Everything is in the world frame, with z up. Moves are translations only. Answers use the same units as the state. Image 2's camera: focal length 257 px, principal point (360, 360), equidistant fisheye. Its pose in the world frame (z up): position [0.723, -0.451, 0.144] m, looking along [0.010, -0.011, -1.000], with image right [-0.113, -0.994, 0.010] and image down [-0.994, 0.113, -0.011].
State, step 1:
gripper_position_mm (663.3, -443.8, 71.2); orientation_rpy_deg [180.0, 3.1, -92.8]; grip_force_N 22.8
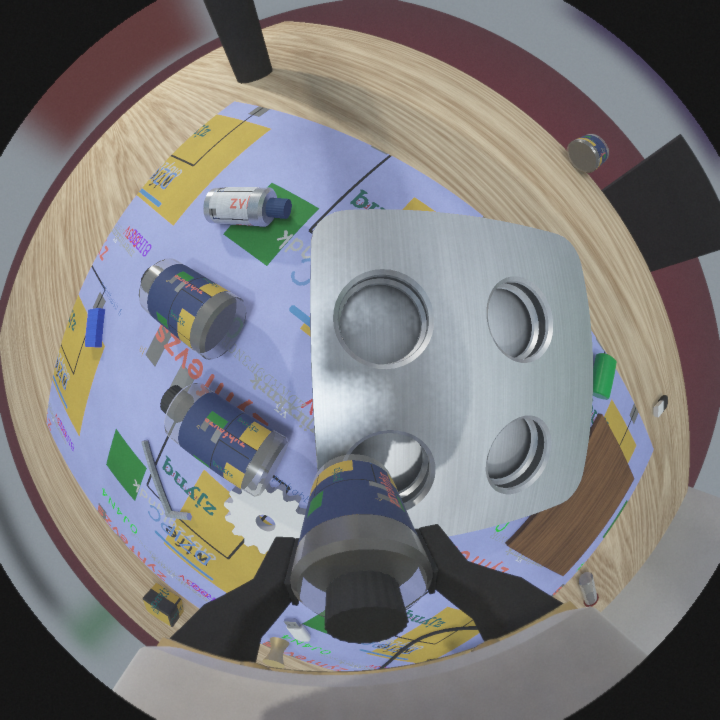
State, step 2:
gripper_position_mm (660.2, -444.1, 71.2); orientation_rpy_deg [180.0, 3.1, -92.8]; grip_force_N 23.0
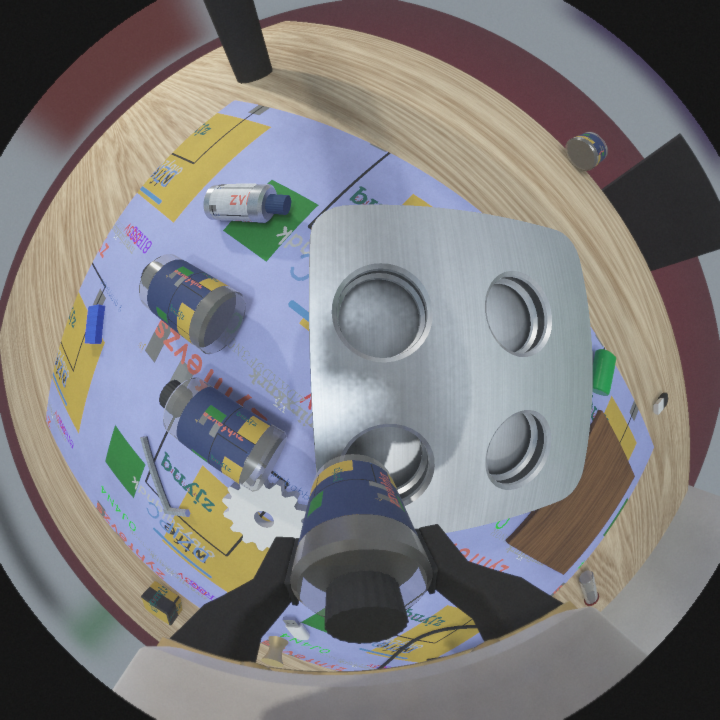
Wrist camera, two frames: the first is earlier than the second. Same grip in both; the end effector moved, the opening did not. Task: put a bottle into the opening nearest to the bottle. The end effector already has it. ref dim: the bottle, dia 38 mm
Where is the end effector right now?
(660.2, -444.1, 71.2)
